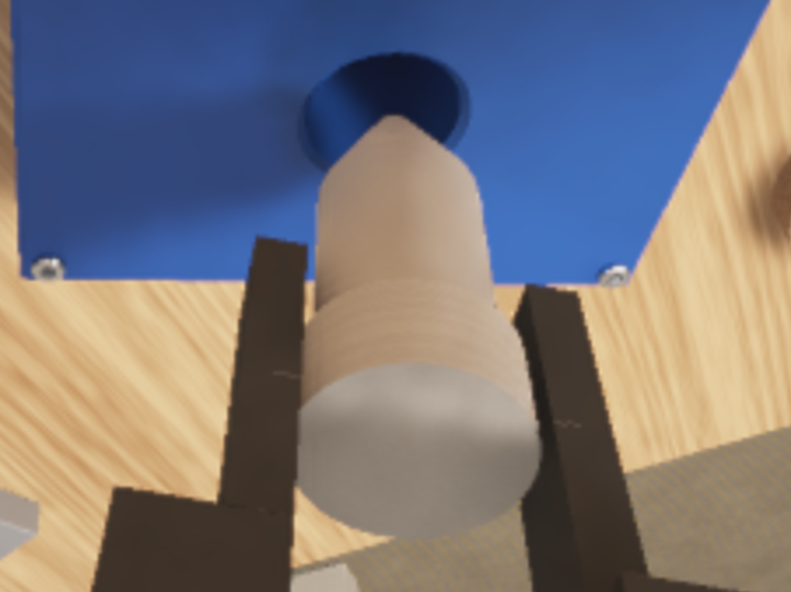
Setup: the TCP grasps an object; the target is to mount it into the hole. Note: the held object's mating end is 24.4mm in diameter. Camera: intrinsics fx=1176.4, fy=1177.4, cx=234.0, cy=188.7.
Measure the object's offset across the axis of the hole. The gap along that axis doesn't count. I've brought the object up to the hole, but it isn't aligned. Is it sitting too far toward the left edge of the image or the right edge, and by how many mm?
The right edge, 1.1 mm

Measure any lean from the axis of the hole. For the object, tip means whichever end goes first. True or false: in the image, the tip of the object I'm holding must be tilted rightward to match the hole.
False

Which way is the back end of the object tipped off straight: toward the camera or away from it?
The back end is tipped toward the camera.

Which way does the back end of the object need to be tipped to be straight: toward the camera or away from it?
The back end needs to be tipped away from the camera.

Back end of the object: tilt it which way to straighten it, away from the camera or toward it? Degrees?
Away from the camera, 12°
